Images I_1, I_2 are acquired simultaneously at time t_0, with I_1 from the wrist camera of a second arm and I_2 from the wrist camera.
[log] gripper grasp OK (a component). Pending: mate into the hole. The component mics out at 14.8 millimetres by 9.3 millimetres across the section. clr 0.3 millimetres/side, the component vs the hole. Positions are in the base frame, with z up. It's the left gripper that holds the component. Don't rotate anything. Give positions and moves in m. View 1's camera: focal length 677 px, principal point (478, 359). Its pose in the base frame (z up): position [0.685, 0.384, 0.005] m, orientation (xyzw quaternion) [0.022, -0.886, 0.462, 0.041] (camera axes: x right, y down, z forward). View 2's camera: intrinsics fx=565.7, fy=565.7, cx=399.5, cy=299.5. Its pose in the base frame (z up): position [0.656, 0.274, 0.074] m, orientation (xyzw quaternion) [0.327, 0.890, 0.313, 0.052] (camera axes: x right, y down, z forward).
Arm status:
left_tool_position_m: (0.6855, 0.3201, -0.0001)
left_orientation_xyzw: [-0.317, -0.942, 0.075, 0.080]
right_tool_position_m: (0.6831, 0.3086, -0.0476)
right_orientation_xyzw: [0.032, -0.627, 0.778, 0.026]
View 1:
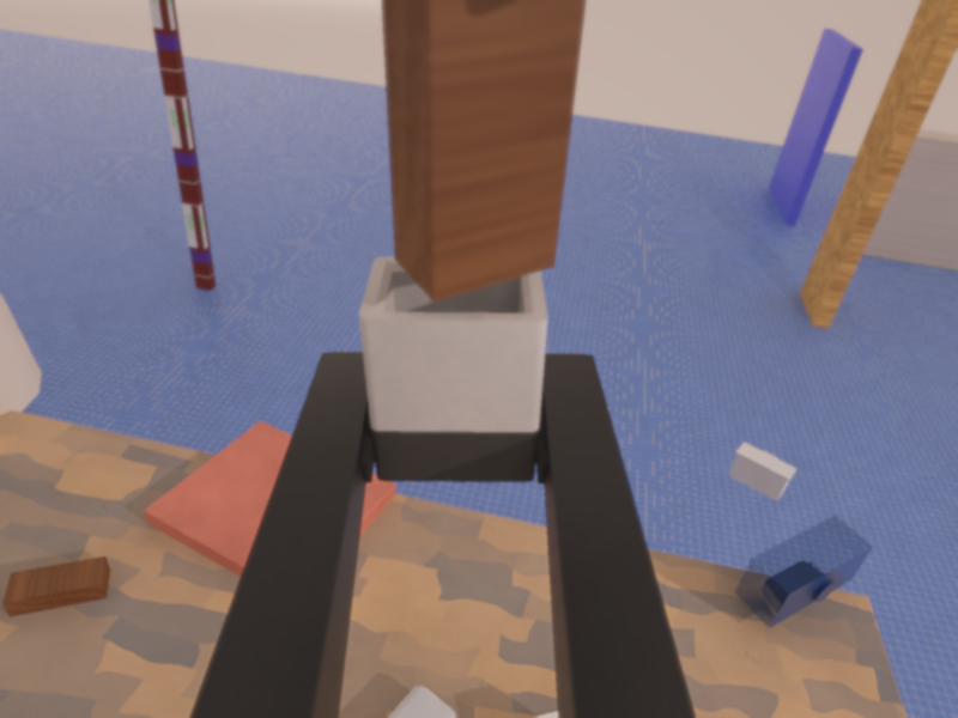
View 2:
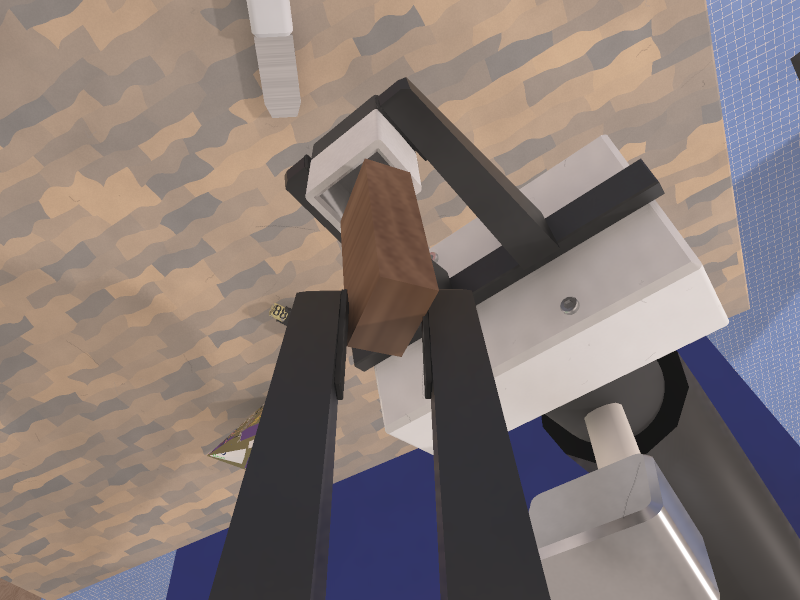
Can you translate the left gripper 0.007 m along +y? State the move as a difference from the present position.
(0.0000, 0.0070, 0.0000)
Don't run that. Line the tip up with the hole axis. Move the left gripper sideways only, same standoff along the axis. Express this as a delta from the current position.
(0.0022, -0.0007, -0.0002)
